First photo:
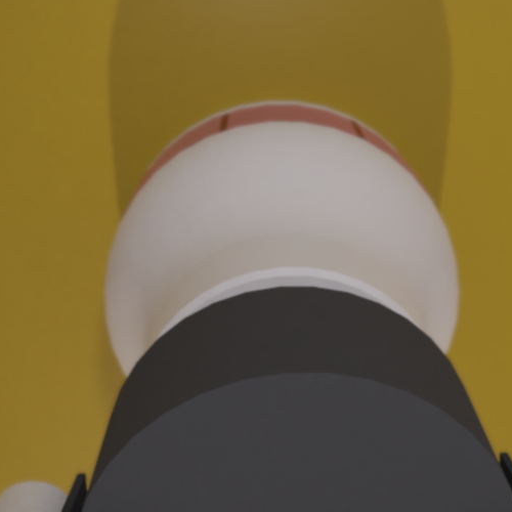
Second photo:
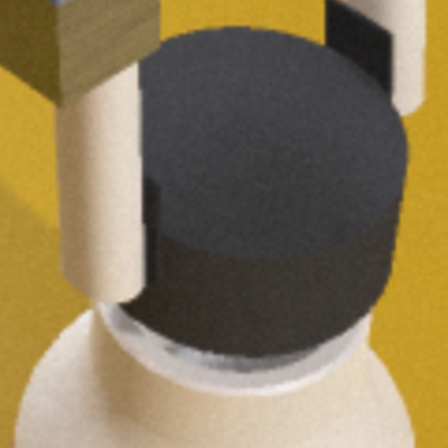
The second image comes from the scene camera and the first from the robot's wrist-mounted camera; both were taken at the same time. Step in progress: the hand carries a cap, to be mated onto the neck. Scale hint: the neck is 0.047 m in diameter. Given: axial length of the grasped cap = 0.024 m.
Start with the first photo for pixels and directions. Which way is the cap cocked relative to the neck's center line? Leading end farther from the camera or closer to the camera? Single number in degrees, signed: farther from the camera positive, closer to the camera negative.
-0.1
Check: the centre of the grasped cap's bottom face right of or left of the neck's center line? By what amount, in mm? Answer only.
left, 0.2 mm
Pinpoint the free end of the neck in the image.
(291, 412)
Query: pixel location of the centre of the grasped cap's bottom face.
(293, 455)
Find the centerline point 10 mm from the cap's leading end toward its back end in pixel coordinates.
(296, 499)
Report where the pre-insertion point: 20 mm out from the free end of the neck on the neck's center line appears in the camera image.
(297, 492)
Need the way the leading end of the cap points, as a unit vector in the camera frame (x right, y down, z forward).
[-0.07, -0.31, 0.95]
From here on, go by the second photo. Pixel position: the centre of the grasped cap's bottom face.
(238, 238)
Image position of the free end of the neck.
(234, 283)
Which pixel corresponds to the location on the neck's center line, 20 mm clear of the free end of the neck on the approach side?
(243, 203)
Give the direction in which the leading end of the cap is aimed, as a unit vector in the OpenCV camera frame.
[-0.02, 0.77, 0.64]
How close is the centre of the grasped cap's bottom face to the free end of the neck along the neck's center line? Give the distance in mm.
11.4 mm
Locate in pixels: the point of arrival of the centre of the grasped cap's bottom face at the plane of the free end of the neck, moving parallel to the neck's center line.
(233, 284)
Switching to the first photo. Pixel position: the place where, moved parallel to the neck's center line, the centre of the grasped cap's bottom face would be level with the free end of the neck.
(290, 413)
